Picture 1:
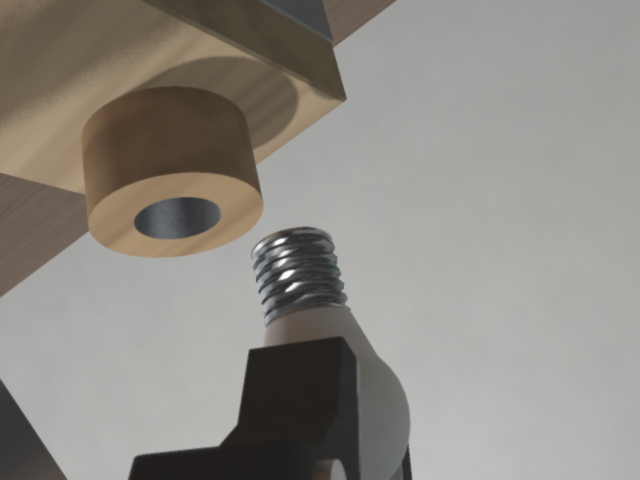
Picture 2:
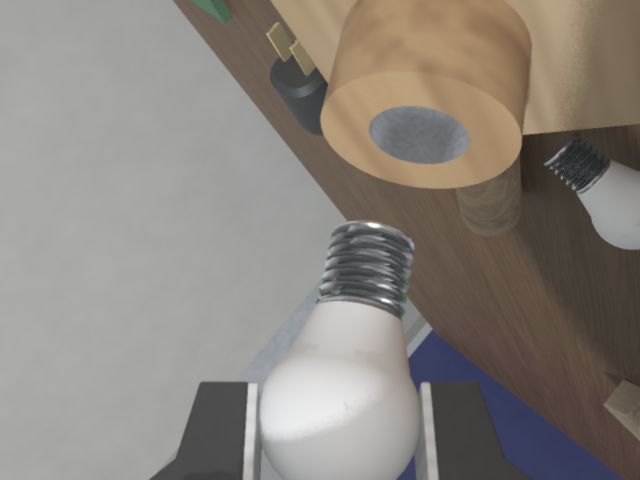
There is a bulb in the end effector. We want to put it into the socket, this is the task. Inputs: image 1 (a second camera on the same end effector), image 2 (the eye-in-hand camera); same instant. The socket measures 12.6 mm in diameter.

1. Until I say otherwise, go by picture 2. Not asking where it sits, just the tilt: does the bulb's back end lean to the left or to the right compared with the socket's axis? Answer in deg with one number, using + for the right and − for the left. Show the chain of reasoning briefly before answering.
Leading end at (373, 238)
30 mm back along its center line: (330, 456)
If it were straight, that would be at (330, 456)
The difference has a component of 0.0 px to the left
At about 8.23 px/mm, that's 0.0 / 8.23 = 0.0 mm
Its back end leans asin(0.0 / 30) = 0° that way
Final answer: 0

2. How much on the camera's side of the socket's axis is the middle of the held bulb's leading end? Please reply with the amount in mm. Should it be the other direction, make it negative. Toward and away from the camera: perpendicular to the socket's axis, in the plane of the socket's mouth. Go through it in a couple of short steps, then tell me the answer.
Picture 2: leading end at (373, 238), socket at (418, 136)
Picture 1: leading end at (291, 245), socket at (178, 219)
Let g be the gap along the axis, d the offset away from picture 2's camera, and s the offset to the right in picture 2
s ≈ -3.2 mm
In picture 2 it looks 14.8 mm out along the axis: 0.83 g + 0.56 d + 0.01 s = 14.8
In picture 1 it looks 14.9 mm across the axis (right is positive): 0.93 d - 0.37 s = 14.9
Solving: g = 7.9 mm, d = 14.7 mm
Final answer: -14.7

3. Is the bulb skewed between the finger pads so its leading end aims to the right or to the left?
right
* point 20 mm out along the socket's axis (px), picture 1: (197, 350)
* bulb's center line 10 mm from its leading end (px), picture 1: (305, 311)
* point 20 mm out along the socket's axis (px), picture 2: (391, 283)
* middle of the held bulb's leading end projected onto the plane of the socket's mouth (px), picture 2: (383, 189)
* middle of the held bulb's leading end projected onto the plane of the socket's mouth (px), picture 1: (281, 196)
